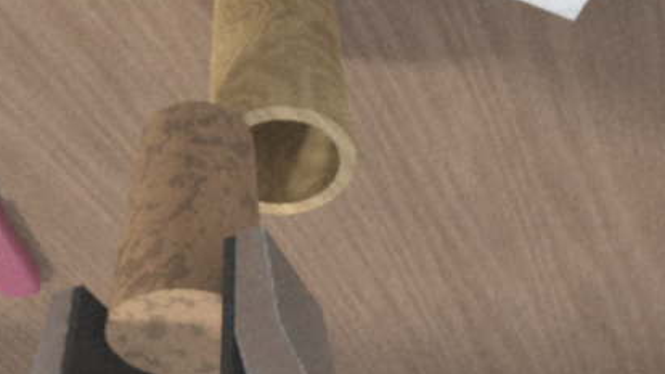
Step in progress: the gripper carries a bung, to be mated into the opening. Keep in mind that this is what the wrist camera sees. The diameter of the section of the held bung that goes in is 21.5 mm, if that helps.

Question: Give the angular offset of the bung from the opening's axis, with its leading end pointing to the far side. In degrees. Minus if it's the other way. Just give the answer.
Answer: 0.0
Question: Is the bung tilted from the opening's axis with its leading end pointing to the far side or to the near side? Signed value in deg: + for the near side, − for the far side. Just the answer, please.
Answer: 0.0
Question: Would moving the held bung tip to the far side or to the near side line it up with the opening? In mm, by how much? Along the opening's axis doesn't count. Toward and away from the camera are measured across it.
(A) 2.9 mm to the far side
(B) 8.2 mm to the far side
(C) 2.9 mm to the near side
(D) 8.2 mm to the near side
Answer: B
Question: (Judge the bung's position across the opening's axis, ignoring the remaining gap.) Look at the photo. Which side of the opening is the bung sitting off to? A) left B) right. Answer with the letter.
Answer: A
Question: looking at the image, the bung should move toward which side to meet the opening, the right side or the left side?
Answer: the right side
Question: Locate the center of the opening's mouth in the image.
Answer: (281, 163)
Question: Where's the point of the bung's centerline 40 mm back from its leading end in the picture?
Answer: (185, 337)
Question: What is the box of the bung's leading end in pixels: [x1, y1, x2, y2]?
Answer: [142, 101, 252, 182]
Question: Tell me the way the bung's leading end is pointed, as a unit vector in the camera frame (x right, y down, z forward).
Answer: [0.02, -0.80, 0.60]
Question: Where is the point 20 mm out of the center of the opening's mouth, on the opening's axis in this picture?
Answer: (284, 247)
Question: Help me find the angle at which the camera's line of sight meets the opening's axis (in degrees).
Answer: 44.1°
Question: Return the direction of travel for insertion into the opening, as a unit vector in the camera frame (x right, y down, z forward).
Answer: [0.02, -0.80, 0.60]
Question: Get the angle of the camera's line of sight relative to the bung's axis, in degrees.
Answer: 42.7°
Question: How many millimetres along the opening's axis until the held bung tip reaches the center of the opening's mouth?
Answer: 3.6 mm
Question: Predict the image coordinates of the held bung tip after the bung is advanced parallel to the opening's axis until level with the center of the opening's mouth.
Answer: (198, 129)
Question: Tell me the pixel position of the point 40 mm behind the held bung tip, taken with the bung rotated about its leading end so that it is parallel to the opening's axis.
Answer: (185, 337)
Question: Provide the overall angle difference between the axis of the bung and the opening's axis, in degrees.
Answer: 0.0°
